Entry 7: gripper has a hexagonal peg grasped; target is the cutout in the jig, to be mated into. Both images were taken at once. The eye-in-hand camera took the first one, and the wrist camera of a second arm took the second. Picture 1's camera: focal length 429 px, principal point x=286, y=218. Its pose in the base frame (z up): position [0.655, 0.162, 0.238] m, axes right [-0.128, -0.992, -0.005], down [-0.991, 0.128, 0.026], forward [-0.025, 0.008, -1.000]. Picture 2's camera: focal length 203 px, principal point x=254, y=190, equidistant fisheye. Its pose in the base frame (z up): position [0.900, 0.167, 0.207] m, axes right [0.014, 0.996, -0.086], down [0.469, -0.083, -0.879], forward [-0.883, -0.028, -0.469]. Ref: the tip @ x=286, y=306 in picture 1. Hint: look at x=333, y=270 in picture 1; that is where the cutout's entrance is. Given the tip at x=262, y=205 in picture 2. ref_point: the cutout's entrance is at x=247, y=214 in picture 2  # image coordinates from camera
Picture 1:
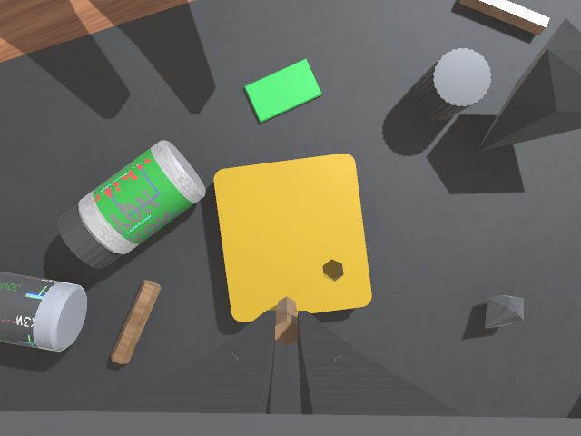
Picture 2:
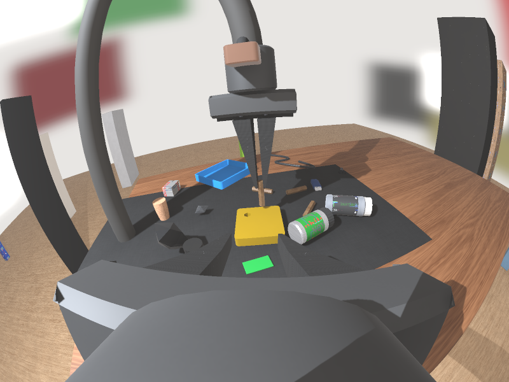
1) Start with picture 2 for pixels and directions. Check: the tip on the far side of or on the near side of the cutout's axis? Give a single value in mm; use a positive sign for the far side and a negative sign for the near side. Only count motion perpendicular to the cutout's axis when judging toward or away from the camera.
13.0

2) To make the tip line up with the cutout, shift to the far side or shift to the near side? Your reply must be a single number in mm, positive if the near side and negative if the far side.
13.0

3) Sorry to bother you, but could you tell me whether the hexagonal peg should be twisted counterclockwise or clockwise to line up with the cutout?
Counterclockwise
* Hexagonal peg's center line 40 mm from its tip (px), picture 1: x=286, y=329
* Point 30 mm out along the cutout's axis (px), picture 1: x=340, y=280
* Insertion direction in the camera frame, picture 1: [0.00, -0.03, 1.00]
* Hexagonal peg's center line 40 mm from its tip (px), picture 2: x=260, y=184
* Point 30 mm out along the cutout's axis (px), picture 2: x=245, y=199
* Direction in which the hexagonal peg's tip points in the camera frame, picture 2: [0.09, 0.88, 0.47]
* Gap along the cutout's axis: 7.9 mm
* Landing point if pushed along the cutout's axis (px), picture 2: x=262, y=208
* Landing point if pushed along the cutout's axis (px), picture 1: x=286, y=303
